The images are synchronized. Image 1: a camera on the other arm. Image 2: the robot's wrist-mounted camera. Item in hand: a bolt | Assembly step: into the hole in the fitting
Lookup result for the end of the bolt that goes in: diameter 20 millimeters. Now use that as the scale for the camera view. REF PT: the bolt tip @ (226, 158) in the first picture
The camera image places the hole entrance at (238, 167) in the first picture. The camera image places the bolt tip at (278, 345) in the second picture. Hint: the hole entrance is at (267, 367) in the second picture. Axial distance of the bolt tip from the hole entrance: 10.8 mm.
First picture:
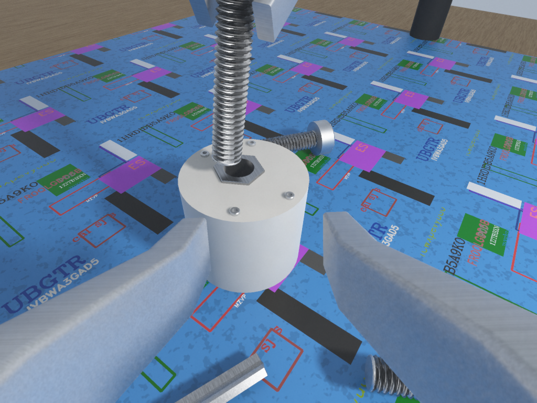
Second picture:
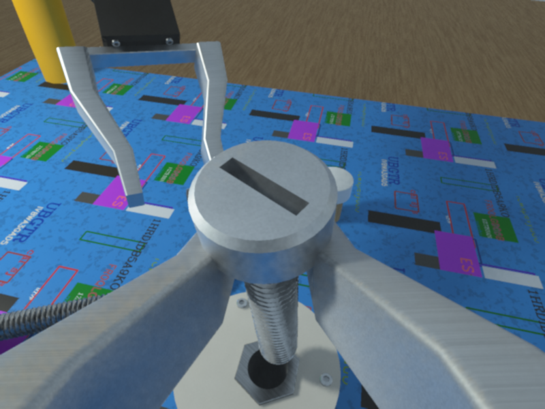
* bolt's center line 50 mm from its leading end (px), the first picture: (231, 82)
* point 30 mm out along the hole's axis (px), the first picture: (237, 129)
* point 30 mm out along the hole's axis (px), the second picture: (268, 341)
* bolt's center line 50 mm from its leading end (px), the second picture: (274, 304)
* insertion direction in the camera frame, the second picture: [-0.02, 0.72, 0.69]
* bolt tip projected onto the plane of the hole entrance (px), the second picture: (277, 354)
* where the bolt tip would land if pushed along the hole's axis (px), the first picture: (227, 171)
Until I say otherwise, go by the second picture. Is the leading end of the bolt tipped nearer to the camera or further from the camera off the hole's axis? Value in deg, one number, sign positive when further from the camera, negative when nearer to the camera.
+6
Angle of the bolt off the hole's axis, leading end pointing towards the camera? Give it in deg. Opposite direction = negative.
-6
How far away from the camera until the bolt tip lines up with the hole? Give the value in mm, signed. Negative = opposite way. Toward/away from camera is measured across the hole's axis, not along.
-7.3
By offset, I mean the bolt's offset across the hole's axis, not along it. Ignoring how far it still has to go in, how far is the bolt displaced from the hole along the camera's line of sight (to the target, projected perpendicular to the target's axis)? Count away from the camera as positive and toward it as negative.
+7.3 mm
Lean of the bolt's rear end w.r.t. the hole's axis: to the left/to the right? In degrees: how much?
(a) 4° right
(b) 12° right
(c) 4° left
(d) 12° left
c
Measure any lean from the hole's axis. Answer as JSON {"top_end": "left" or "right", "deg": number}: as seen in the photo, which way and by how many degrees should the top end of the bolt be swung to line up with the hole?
{"top_end": "right", "deg": 4}
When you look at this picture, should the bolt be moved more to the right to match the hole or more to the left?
left
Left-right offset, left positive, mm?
-4.8 mm
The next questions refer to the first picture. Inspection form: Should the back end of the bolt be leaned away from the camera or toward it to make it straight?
The back end should be leaned 3° toward the camera.
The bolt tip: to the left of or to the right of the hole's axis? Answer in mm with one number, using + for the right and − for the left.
-8.0
